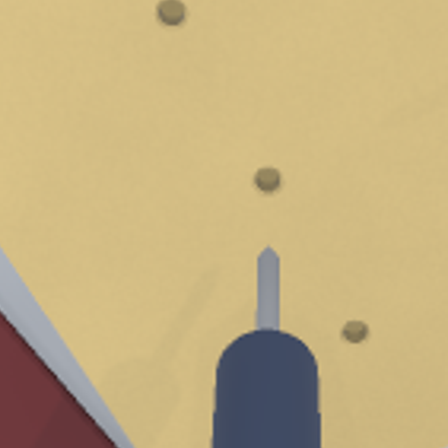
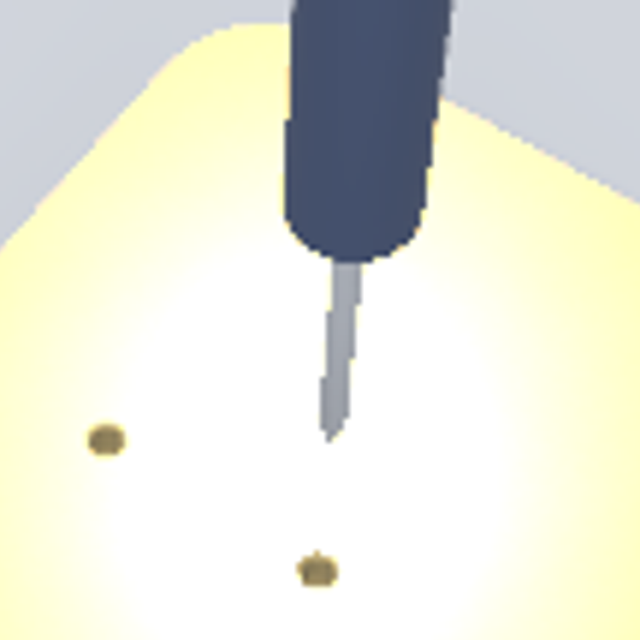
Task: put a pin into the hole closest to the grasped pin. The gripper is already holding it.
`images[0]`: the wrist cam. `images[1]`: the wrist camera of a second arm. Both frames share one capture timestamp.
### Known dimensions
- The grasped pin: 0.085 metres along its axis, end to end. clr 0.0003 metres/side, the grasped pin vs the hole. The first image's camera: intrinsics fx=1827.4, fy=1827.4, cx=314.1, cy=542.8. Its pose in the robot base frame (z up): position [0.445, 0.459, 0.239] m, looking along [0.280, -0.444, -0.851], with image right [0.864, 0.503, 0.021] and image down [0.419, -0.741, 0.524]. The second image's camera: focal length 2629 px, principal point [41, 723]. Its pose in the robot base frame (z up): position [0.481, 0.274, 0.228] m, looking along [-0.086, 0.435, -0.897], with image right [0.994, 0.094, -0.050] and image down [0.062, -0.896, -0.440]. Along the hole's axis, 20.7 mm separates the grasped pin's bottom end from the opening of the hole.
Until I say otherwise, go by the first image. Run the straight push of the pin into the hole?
Yes. It's lined up and straight, so slide it straight in.
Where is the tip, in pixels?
[268, 247]
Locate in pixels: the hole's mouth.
[267, 181]
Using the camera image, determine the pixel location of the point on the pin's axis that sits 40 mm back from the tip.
[266, 414]
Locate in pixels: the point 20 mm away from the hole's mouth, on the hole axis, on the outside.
[267, 244]
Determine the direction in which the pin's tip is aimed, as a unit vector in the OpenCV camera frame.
[-0.02, -0.53, 0.85]
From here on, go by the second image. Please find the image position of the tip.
[330, 444]
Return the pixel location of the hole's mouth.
[318, 570]
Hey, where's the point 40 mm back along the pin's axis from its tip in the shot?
[360, 130]
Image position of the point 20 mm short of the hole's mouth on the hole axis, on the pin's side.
[329, 449]
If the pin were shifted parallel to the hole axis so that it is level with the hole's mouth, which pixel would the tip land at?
[319, 570]
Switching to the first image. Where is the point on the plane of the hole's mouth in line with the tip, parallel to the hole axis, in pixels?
[268, 182]
